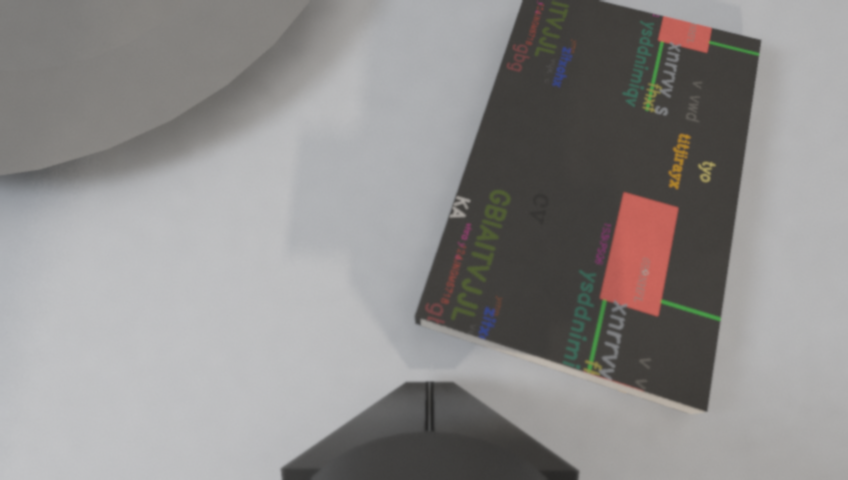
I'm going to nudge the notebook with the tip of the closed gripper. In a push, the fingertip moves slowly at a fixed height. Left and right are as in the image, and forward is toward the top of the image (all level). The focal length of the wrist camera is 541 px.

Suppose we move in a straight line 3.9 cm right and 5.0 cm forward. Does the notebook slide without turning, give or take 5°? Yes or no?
Yes
